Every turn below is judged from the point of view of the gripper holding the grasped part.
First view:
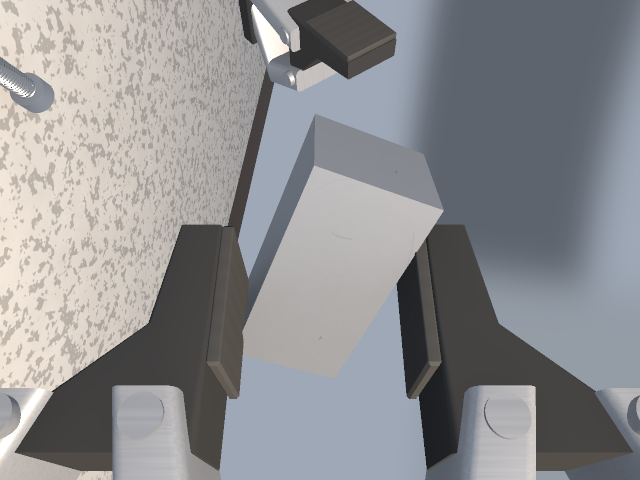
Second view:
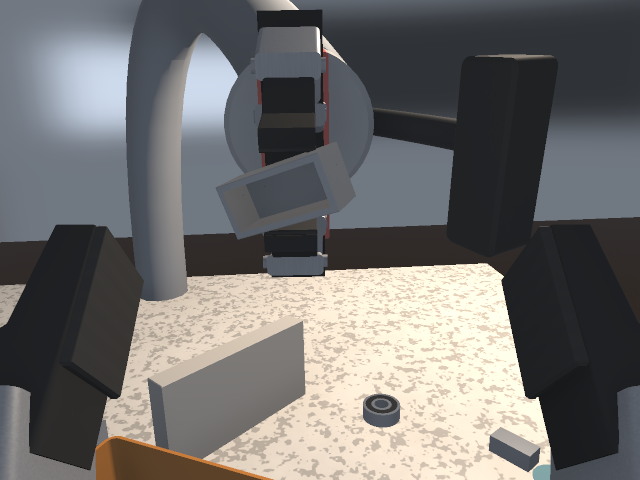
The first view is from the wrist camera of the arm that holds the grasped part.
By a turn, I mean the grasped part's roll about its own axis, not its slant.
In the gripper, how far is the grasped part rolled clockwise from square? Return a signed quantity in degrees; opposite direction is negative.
21
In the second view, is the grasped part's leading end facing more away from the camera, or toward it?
Toward
